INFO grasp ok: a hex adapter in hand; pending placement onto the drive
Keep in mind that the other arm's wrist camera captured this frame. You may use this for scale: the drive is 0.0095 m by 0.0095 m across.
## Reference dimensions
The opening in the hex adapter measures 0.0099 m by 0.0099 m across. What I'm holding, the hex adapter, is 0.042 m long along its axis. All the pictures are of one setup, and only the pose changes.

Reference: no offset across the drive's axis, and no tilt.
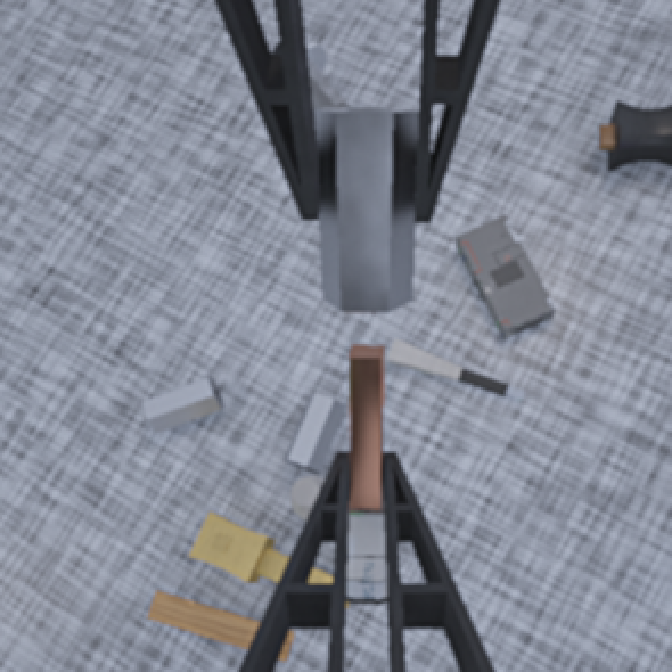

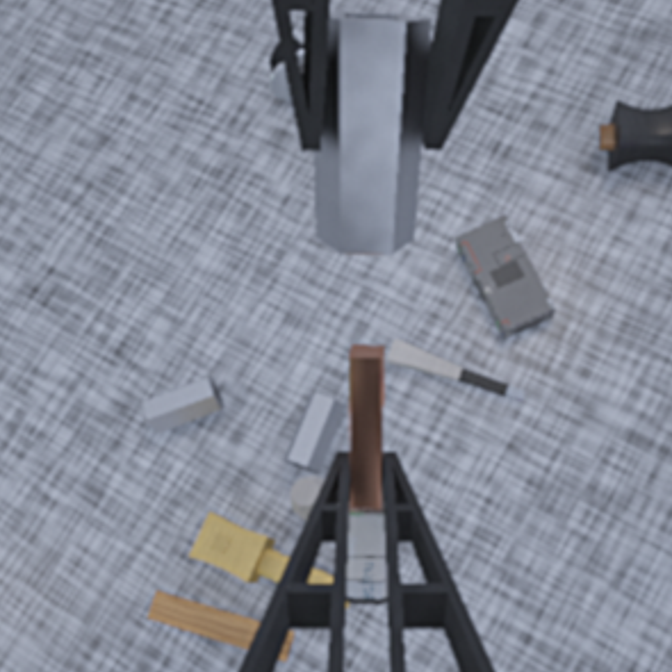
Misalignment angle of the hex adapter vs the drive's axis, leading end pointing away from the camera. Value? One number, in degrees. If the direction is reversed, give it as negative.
+7
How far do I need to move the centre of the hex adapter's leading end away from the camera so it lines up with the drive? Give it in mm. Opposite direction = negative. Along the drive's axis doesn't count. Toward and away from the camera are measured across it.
+5
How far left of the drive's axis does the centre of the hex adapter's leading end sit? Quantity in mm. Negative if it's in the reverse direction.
+1
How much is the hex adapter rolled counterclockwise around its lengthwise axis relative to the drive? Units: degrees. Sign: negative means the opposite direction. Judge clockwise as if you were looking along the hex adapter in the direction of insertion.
+5
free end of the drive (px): [367, 351]
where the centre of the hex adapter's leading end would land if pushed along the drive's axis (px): [365, 358]

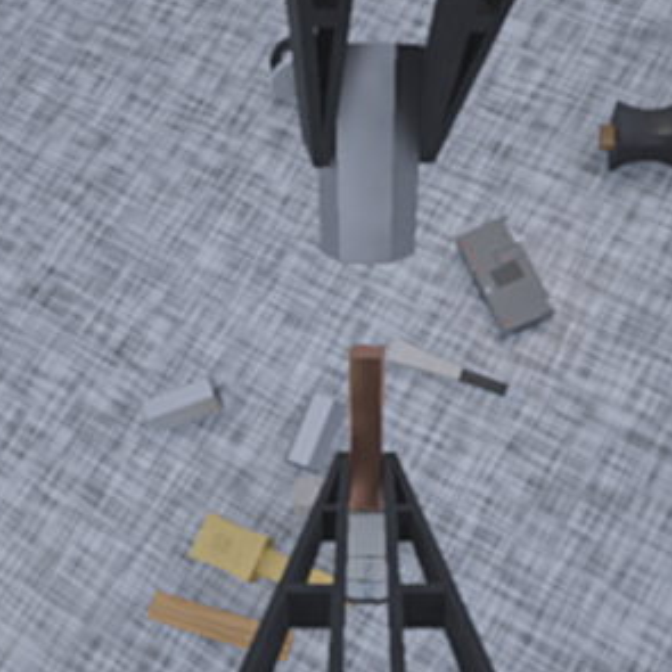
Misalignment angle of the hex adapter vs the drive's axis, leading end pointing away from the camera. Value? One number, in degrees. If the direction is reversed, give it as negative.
0
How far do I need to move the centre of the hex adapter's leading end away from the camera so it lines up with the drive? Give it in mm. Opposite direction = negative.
0
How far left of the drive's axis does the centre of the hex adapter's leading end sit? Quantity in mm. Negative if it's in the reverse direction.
0
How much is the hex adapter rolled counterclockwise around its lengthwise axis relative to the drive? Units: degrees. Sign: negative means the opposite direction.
0
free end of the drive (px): [367, 351]
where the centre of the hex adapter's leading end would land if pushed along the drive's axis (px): [367, 351]

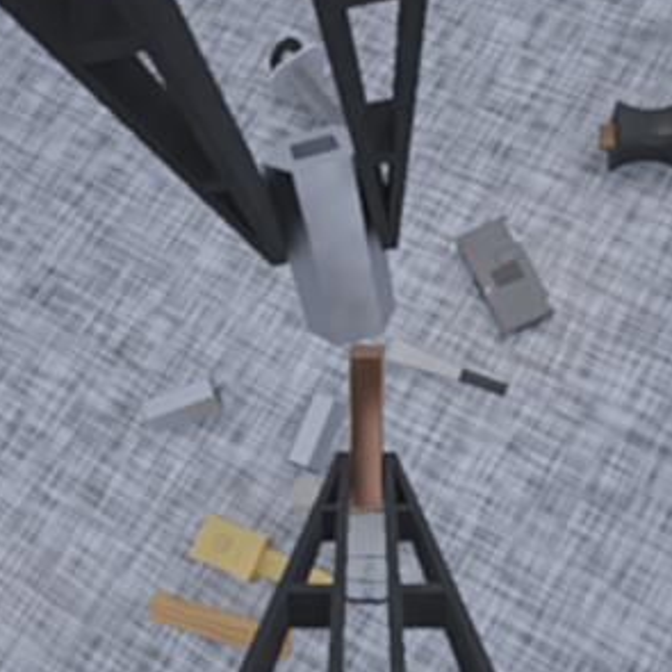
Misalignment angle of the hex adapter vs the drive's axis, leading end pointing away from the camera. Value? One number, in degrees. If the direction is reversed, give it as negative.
+14
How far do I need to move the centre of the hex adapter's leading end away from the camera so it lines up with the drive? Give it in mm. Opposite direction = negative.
+3
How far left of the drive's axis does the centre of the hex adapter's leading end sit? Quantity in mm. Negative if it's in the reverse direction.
+4
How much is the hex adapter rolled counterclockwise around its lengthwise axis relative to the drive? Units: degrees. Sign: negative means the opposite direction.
+15
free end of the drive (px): [367, 351]
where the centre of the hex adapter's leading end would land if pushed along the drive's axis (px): [353, 354]

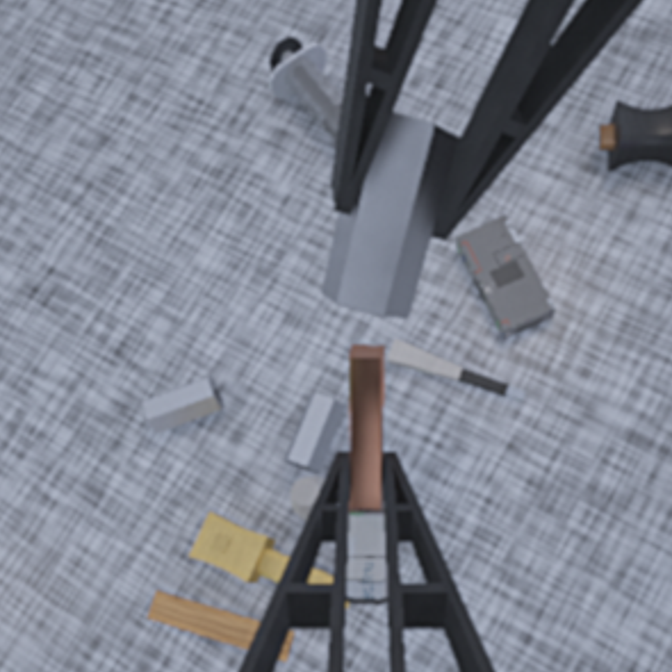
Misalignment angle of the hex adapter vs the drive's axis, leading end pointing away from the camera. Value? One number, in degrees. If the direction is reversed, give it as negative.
-9
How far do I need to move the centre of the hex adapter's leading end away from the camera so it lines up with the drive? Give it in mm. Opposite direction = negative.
+1
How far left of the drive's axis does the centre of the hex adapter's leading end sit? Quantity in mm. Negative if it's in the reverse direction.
+1
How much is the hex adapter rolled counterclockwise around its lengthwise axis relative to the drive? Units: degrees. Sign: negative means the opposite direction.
-4
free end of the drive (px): [367, 351]
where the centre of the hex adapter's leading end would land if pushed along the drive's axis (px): [364, 353]
